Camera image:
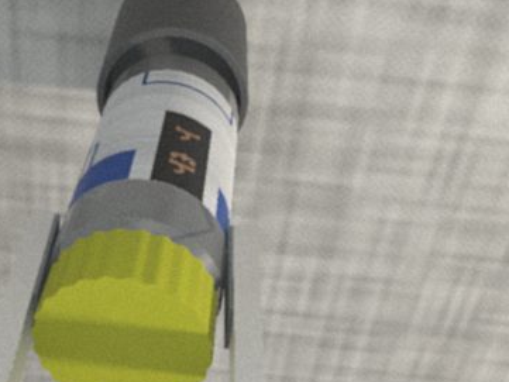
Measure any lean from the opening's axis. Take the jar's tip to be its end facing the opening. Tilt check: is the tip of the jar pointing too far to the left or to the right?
right
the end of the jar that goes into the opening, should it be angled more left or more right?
left
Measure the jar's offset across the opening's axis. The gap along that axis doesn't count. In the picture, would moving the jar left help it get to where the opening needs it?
Yes
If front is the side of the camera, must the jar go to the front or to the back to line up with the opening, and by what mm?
To the front, 1.7 mm.
